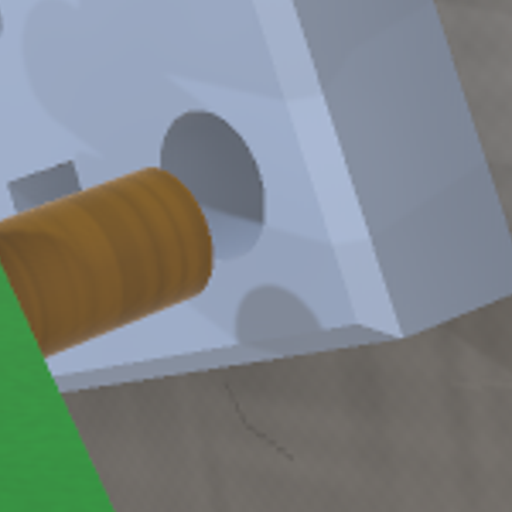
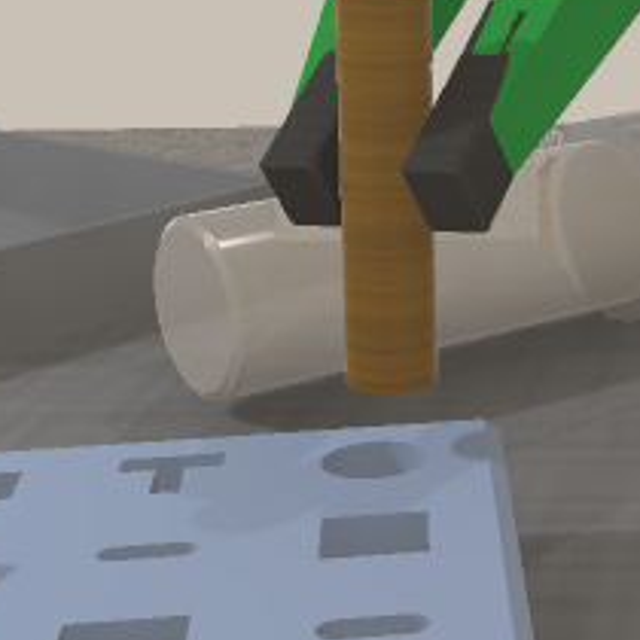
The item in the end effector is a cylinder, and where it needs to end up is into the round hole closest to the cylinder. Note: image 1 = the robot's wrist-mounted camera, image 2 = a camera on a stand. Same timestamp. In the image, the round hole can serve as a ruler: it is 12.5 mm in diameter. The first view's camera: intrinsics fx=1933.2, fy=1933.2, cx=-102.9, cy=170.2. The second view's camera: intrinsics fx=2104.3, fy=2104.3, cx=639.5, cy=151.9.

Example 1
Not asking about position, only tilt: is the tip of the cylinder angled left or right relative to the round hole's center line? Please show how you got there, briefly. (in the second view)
Tip at (391, 379)
30 mm back along its center line: (385, 127)
If it were straight, that would be at (376, 127)
The difference has a component of 9.3 px right
At about 8.86 px/mm, that's 9.3 / 8.86 = 1.0 mm
Its rear end leans asin(1.0 / 30) = 2° that way, so its tip points left
Answer: left
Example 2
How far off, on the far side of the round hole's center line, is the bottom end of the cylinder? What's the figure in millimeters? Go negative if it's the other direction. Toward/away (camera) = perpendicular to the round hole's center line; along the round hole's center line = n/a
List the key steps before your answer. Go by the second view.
The second view: tip at (391, 379), round hole at (375, 459)
The first view: tip at (166, 233), round hole at (210, 186)
Let g be the gap along the axis, d the offset away from the second view's camera, and s the offset to the right in the second view
s ≈ 2.4 mm
In the second view it looks 9.1 mm out along the axis: 0.94 g + 0.34 d = 9.1
In the first view it looks 4.4 mm out along the axis: 0.78 g - 0.62 d = 4.4
Solving: g = 8.4 mm, d = 3.5 mm
Answer: 3.5
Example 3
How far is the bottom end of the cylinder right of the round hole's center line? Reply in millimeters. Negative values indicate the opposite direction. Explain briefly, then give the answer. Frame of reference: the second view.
Tip at (391, 379), round hole at (375, 459)
Gap along the axis ≈ 8.4 mm
Pushed straight in, it lands at (395, 447)
Its miss has a component of 20.8 px right
Scale that way ≈ 8.65 px/mm
Offset = 20.8 / 8.65 = 2.4 mm
Answer: 2.4
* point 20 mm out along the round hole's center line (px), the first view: (11, 251)
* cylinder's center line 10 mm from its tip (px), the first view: (64, 273)
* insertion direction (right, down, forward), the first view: [0.83, -0.24, 0.50]
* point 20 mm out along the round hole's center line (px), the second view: (365, 292)
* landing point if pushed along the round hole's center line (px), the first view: (247, 206)
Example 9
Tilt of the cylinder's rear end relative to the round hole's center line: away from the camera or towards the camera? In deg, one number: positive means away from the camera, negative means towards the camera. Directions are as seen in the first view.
1
